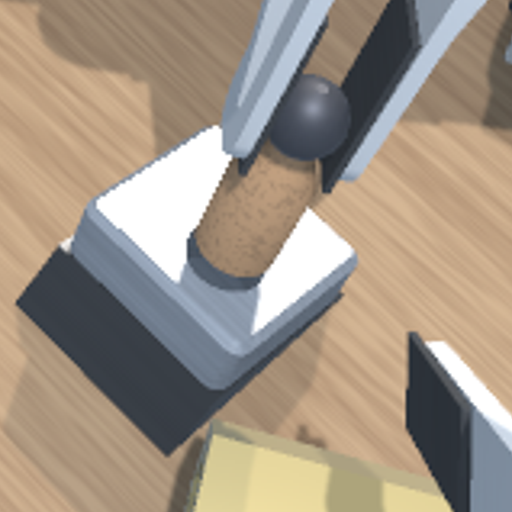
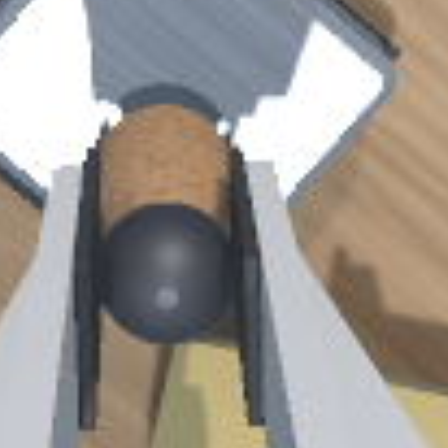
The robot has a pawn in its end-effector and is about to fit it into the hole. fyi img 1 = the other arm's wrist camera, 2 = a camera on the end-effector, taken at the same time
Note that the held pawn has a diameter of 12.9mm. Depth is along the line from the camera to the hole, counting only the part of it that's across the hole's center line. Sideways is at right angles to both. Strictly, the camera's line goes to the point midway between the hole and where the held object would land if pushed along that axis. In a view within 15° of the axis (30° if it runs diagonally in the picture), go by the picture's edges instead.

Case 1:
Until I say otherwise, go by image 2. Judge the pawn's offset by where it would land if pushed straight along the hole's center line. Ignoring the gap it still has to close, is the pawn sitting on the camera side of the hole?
No
